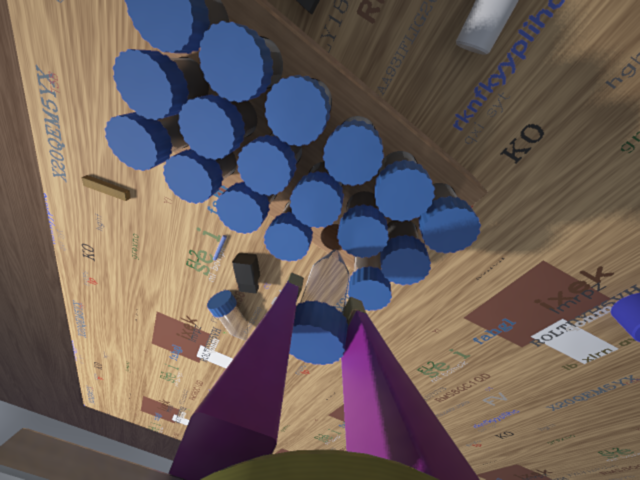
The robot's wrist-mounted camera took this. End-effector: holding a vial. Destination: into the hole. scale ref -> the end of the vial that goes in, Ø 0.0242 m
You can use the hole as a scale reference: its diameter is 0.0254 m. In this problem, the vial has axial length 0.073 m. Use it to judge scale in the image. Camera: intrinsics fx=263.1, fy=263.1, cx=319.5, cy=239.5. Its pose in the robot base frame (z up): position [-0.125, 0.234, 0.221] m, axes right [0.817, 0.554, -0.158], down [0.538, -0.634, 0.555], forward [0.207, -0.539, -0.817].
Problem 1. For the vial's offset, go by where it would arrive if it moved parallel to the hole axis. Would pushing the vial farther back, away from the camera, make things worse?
No
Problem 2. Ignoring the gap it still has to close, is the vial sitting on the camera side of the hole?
Yes
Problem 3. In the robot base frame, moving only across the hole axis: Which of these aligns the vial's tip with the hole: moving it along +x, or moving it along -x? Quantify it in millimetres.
2 mm +x
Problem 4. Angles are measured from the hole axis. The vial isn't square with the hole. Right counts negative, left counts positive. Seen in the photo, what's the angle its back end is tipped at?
2°
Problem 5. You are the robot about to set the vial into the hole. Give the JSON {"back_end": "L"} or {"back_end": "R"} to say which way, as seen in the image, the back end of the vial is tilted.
{"back_end": "L"}
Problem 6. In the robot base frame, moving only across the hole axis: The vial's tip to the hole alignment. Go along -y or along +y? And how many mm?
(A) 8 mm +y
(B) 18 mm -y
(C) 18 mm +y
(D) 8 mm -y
D
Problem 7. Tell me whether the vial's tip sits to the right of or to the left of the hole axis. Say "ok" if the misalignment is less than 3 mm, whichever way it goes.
ok
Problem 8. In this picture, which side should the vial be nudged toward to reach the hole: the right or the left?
It should be nudged toward the left.
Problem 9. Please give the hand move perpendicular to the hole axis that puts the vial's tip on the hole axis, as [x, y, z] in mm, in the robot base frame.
[2.0, -7.6, 0.0]
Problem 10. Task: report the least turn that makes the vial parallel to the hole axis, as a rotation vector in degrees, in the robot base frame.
[-1, 2, 0]
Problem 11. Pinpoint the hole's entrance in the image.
[336, 237]
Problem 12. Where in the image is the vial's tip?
[335, 253]
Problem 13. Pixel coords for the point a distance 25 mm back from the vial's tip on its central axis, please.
[329, 277]
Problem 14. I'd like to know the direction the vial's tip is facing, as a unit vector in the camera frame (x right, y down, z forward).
[0.20, -0.55, 0.81]
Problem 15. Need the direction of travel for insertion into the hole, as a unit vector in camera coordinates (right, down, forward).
[0.16, -0.56, 0.82]
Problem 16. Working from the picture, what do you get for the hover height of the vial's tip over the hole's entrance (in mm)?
30
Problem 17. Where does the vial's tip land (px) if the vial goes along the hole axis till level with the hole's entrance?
[339, 230]
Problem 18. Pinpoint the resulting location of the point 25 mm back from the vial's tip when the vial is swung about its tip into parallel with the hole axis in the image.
[331, 277]
